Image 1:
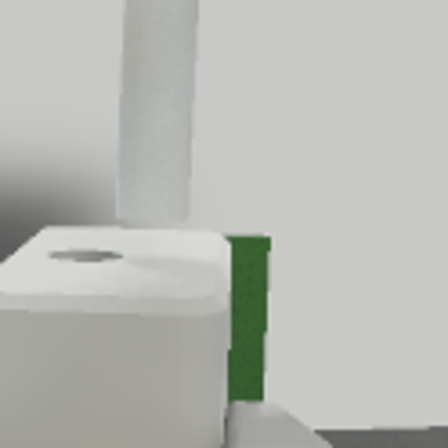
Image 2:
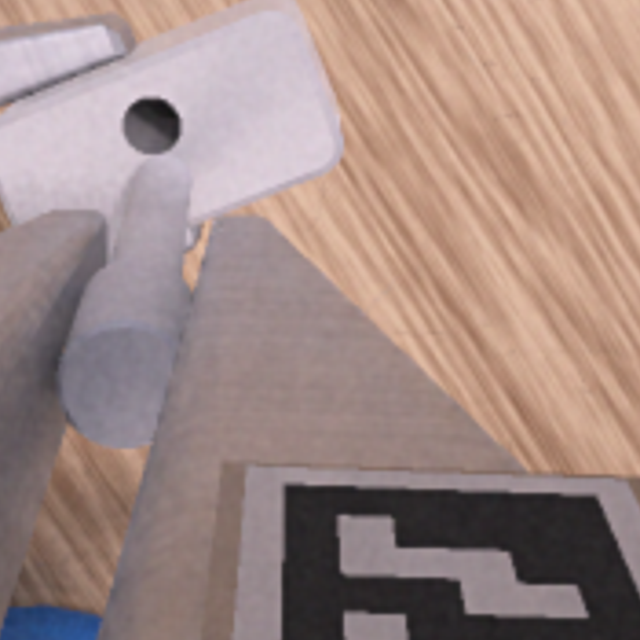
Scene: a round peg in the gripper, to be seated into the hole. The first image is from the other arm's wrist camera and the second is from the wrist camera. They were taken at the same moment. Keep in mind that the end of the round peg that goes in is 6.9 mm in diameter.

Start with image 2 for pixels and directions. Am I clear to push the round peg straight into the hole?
Not yet. Tilt the round peg's tail end 3° left, pivoting on its tip. Shift the round peg 2 mm left and 6 mm up in the image. Then guide it straight in.
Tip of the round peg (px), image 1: [151, 218]
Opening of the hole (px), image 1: [85, 255]
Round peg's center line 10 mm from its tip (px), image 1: [156, 110]
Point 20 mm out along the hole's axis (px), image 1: [89, 40]
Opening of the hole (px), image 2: [151, 126]
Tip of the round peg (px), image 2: [162, 182]
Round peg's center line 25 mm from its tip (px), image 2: [151, 239]
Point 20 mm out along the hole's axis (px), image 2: [131, 162]
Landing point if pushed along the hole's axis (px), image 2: [166, 174]
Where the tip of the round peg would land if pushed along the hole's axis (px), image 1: [150, 258]
